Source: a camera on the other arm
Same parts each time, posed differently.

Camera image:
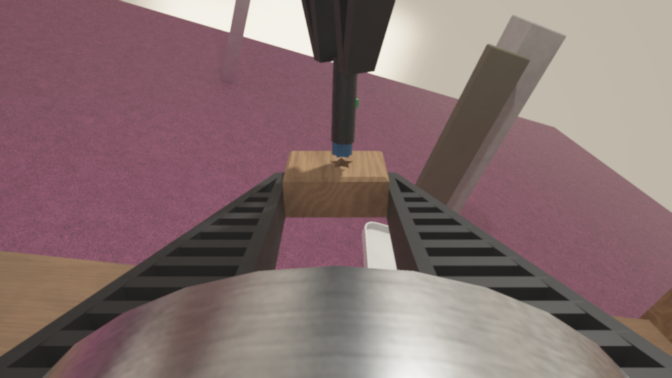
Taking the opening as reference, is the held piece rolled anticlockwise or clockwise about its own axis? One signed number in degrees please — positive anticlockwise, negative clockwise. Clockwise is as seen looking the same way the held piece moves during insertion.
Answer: 3

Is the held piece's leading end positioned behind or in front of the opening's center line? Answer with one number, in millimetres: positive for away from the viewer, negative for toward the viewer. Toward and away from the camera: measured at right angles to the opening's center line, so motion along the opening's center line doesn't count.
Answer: -3.8

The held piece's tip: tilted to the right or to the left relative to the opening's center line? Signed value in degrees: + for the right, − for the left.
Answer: -2

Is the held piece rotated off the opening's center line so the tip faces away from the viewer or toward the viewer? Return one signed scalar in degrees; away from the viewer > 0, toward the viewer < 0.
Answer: -12

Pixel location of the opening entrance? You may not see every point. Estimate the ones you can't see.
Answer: (341, 163)

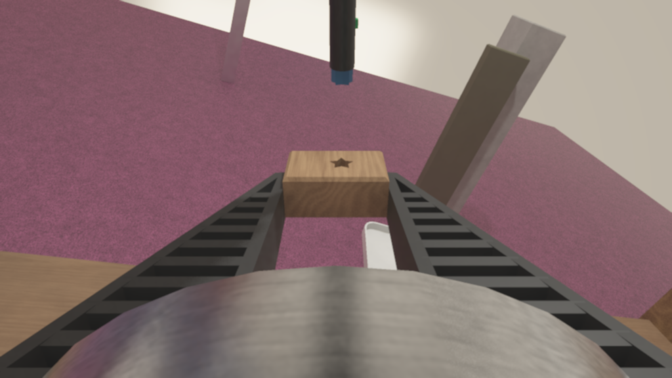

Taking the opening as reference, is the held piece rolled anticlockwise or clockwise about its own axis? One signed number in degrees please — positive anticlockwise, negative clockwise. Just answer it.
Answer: 0

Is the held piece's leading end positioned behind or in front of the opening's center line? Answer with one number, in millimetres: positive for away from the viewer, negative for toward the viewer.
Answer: 0.0

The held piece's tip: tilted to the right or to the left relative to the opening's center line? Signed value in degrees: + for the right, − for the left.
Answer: 0

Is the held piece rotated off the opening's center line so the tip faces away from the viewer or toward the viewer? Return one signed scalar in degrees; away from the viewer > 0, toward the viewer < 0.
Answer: 0

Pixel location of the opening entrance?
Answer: (341, 163)

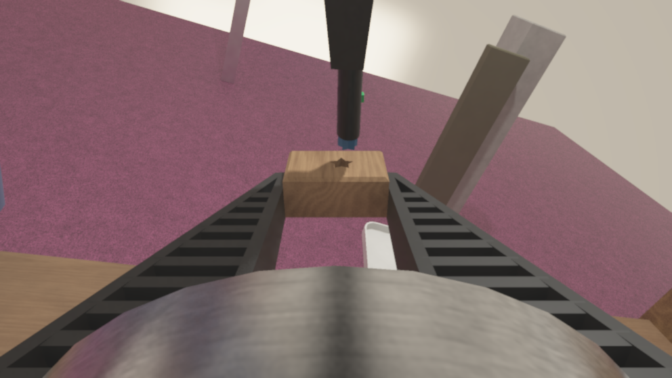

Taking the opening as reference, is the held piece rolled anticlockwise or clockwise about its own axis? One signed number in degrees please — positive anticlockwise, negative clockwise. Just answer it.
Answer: 2

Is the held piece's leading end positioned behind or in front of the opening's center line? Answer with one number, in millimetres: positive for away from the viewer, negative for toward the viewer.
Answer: 0.8

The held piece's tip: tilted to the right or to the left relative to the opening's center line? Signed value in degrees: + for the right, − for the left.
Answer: -1

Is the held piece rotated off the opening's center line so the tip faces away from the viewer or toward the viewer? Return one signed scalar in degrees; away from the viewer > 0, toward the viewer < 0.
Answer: 0

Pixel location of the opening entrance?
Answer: (341, 163)

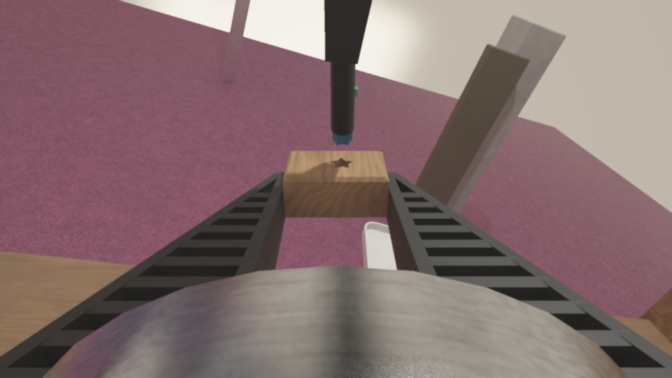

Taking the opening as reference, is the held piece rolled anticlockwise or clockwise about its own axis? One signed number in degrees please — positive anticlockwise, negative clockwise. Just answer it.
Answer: 0

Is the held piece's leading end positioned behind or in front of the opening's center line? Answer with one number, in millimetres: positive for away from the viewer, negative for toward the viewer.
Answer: 0.4

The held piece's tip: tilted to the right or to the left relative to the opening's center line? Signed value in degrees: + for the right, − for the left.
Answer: 0

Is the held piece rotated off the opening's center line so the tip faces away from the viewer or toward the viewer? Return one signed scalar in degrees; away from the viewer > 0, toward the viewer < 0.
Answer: 0

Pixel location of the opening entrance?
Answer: (341, 163)

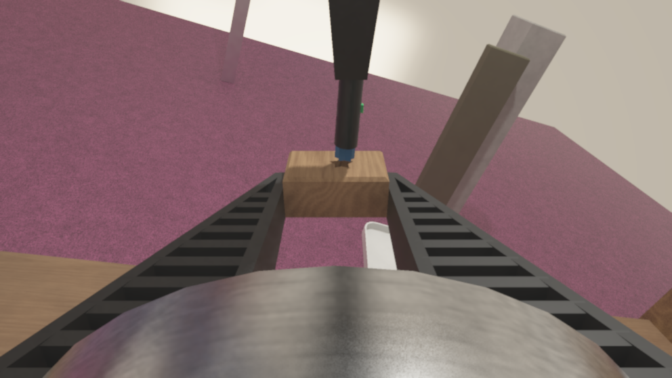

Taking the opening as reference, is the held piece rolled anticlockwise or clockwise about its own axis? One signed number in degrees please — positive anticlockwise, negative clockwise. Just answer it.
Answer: 0

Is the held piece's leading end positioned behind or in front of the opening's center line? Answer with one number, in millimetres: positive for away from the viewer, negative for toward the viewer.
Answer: -3.1

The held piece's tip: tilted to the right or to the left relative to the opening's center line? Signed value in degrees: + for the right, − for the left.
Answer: -4

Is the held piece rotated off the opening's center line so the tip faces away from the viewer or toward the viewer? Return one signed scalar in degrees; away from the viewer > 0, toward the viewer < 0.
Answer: -9

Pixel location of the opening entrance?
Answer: (341, 163)

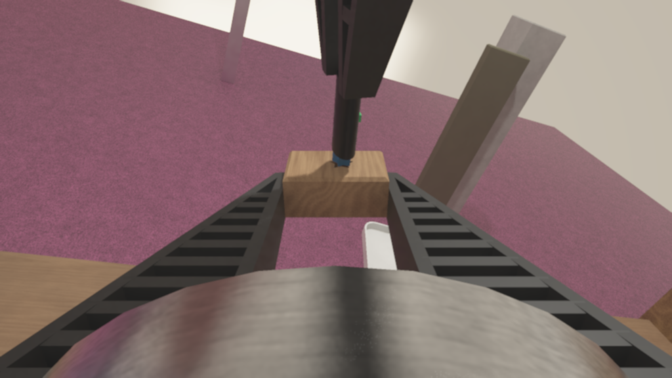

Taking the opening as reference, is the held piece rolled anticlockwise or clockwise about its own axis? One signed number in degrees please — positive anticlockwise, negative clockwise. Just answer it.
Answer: 11

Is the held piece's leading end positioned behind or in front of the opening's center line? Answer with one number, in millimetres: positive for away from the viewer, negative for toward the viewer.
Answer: -0.3

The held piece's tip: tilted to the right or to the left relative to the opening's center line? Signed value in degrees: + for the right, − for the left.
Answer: -4

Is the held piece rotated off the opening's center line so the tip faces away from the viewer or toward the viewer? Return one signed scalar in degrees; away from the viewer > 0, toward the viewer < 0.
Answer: 7

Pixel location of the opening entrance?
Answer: (341, 163)

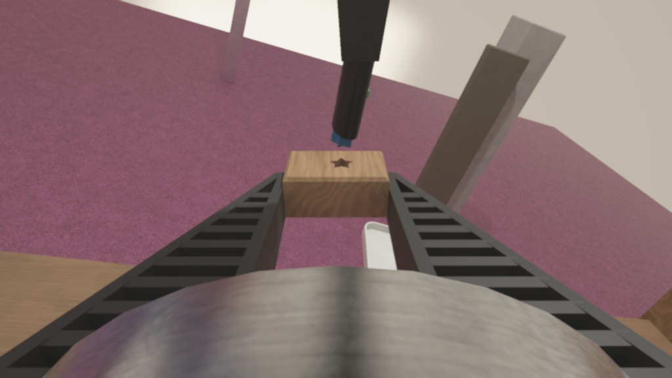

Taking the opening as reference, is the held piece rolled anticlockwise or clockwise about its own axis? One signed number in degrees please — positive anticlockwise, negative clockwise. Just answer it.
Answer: 14

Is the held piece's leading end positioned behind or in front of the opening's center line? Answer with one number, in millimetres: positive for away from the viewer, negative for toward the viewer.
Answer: -9.6

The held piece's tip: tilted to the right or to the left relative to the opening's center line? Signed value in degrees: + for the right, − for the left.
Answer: -10

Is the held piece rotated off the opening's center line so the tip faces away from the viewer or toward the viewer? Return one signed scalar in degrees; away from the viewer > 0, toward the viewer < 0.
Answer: 7

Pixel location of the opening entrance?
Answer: (341, 163)

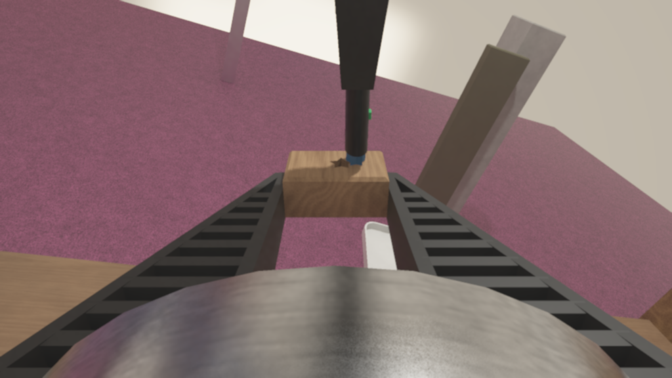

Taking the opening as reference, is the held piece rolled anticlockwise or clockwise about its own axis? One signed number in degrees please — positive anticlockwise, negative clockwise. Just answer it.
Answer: 0

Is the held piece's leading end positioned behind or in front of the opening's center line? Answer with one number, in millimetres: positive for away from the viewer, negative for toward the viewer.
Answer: 0.8

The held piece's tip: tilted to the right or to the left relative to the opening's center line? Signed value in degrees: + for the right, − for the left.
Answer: 0

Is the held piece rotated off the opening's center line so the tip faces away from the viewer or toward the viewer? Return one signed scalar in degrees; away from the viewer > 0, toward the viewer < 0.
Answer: 0

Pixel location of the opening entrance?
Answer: (341, 163)
